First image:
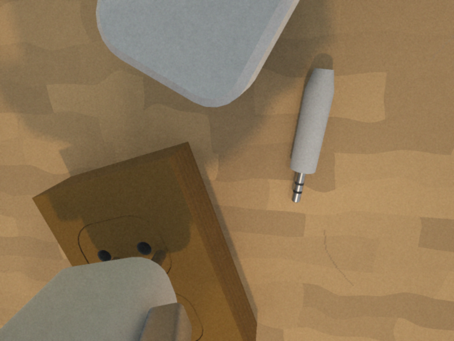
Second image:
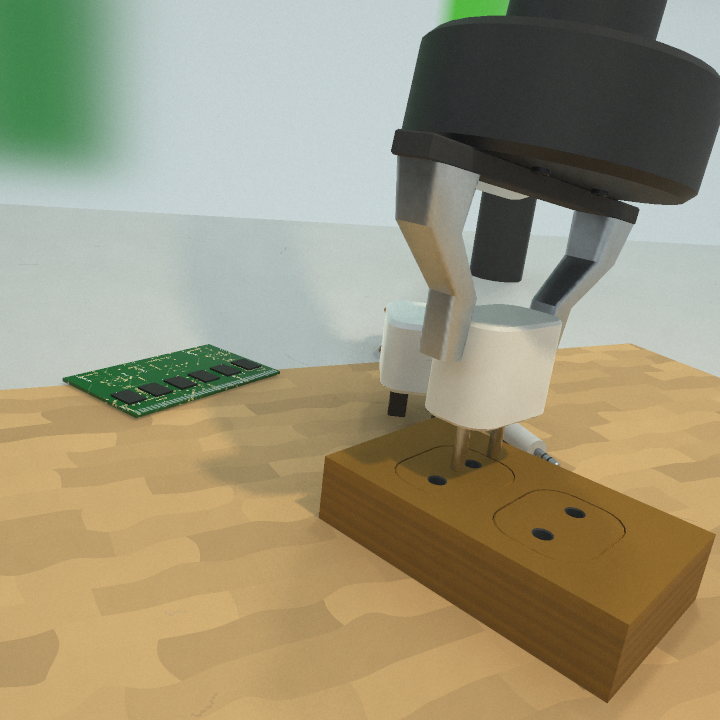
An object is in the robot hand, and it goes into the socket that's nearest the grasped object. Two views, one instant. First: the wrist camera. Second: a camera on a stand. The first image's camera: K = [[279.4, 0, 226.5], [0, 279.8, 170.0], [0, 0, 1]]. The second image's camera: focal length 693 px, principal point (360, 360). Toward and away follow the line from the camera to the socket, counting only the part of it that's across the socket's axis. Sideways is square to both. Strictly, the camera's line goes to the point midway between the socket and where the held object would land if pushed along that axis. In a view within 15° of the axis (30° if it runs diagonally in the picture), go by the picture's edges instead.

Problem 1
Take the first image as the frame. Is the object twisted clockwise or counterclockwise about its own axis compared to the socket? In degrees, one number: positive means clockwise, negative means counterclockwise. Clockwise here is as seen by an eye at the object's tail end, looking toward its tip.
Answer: +3

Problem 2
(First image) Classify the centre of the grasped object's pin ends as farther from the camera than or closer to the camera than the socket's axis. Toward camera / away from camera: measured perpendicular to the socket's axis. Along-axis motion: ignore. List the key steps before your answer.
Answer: The first image: tip at (139, 257), socket at (123, 252)
The second image: tip at (475, 463), socket at (455, 471)
Let g be the gap along the axis, d the offset away from the first image's camera, and s the offset to the right in the first image
s ≈ 6.0 mm
In the first image it looks -1.9 mm out along the axis: 0.73 g + 0.68 d - 0.02 s = -1.9
In the second image it looks 3.9 mm out along the axis: 0.9 g - 0.44 d + 0.03 s = 3.9
Solving: g = 1.9 mm, d = -4.6 mm
=> Closer

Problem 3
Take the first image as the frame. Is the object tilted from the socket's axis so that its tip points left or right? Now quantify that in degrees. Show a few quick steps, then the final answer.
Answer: Tip at (139, 257)
30 mm back along its center line: (95, 321)
If it were straight, that would be at (93, 322)
The difference has a component of 0.9 px right
At about 3.43 px/mm, that's 0.9 / 3.43 = 0.3 mm
Its tail end leans asin(0.3 / 30) = 1° that way, so its tip points left
=> 1° left

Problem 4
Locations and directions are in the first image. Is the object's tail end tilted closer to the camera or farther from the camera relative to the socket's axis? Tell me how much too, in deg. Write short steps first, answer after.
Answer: If it were straight, the object would be seen about 46° from end-on
It's seen about 44° from end-on
Its tail end leans 46 - 44 = 2° closer to the camera, so its tip points farther from the camera
=> 2° closer
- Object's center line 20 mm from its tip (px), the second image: (486, 405)
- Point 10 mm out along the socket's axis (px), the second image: (460, 443)
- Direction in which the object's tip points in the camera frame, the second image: [-0.12, 0.95, 0.28]
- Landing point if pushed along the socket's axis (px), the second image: (474, 468)
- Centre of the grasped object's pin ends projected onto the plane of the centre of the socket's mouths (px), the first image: (141, 254)

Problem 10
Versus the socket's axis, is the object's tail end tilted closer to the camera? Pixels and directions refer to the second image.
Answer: No
